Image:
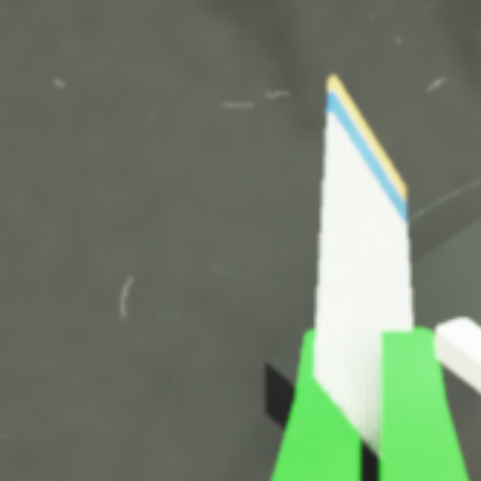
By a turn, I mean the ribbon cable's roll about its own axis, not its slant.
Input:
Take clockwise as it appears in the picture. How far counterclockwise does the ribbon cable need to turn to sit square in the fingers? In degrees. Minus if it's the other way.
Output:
-28
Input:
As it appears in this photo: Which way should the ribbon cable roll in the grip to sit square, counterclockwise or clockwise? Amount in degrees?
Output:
Clockwise, 28°
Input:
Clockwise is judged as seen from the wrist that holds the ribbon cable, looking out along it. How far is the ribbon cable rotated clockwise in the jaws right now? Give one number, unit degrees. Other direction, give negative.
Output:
-28
